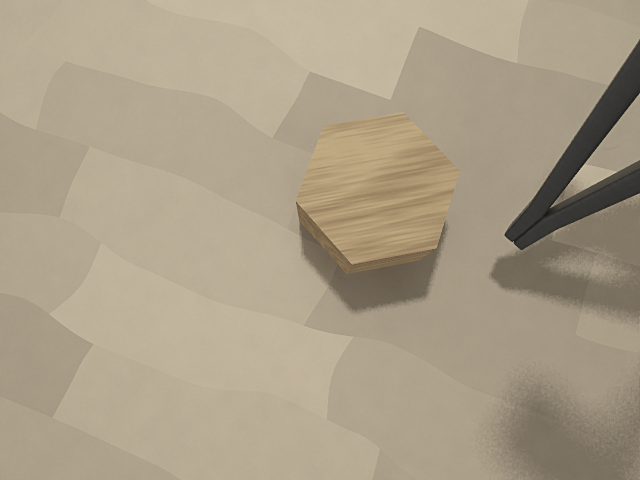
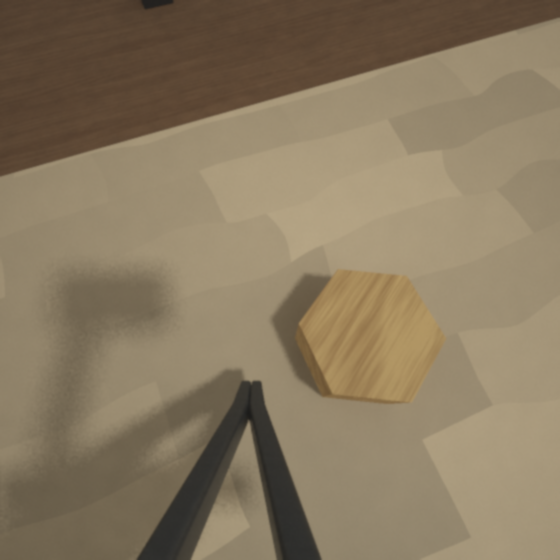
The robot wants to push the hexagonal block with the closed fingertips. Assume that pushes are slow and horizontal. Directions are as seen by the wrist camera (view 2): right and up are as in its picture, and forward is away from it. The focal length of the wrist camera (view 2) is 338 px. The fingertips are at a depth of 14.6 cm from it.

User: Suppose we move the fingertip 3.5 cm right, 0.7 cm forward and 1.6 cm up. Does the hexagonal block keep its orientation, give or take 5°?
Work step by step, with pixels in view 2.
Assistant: The push goes from (251, 390) to (329, 351).
In view 2, it goes mostly right.
The center of mass is at (363, 338). Projected to the push's height, it's at (367, 335).
The push's line passes through the center of mass.
Pushing right, through the center of mass, slides it with almost no turn.
Answer: Yes
